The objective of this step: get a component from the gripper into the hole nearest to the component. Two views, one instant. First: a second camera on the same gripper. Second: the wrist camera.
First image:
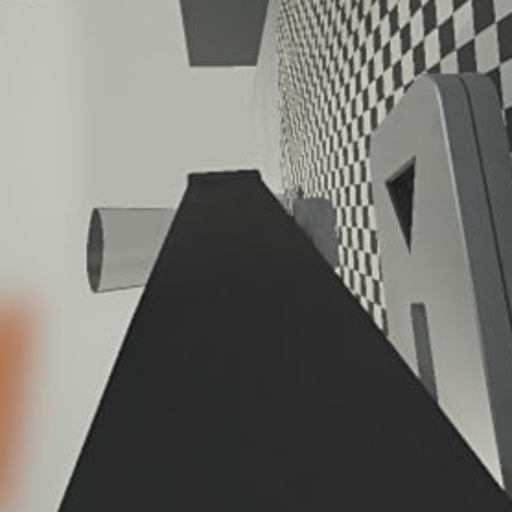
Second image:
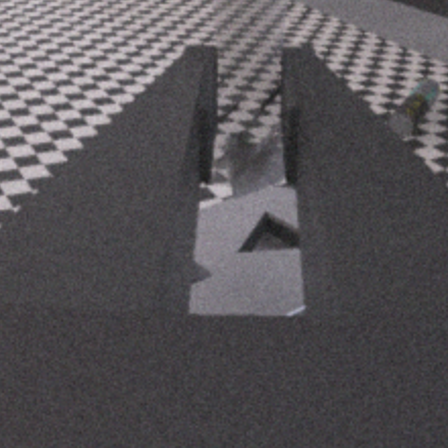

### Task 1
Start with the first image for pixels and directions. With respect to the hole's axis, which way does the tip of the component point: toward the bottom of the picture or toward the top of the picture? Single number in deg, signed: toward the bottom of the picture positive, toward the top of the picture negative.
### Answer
-2.6
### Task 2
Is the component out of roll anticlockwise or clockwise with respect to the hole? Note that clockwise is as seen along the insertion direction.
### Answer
anticlockwise
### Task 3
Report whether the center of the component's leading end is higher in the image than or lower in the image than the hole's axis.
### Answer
lower
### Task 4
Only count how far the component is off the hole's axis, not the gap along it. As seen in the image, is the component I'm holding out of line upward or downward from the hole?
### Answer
downward
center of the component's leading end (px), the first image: [332, 234]
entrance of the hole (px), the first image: [402, 196]
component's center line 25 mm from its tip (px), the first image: [227, 241]
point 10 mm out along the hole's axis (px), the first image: [360, 197]
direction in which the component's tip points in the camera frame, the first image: [1.00, -0.06, 0.01]
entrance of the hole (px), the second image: [277, 236]
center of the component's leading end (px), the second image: [248, 184]
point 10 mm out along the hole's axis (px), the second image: [279, 202]
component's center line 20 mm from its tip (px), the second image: [249, 109]
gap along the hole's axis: 16.7 mm
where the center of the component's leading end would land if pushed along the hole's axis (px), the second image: [245, 242]
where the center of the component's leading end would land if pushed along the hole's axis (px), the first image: [403, 233]
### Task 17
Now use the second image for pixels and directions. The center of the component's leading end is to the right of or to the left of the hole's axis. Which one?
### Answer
left
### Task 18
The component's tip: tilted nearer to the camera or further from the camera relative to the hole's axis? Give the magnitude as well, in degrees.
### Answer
2.2° further
